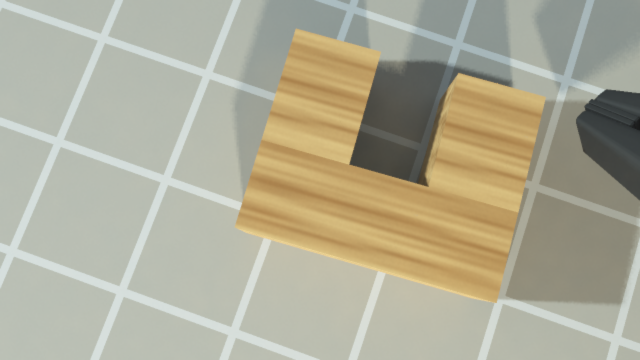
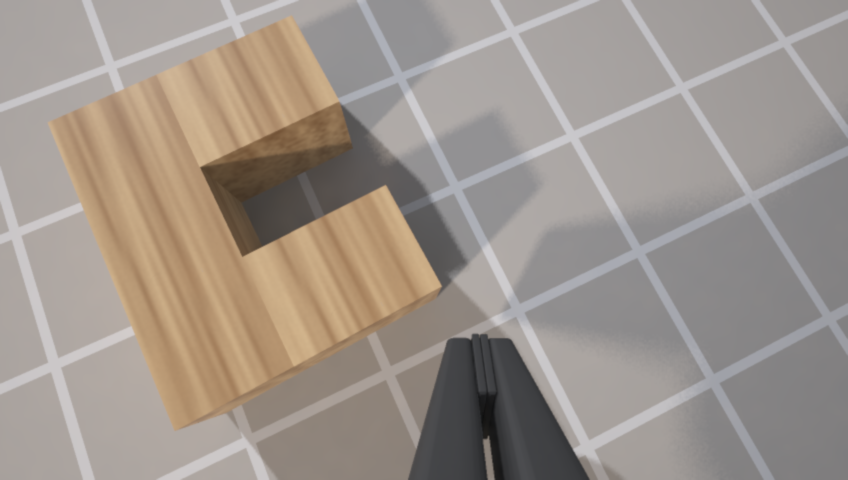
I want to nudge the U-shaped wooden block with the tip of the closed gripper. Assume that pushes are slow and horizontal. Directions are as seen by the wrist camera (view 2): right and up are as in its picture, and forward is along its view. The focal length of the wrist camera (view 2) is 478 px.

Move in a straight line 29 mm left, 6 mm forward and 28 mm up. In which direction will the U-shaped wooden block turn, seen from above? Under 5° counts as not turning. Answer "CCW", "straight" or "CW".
CCW

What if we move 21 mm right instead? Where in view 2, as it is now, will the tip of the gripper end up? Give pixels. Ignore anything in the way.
(572, 357)

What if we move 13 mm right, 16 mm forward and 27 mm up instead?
(519, 236)
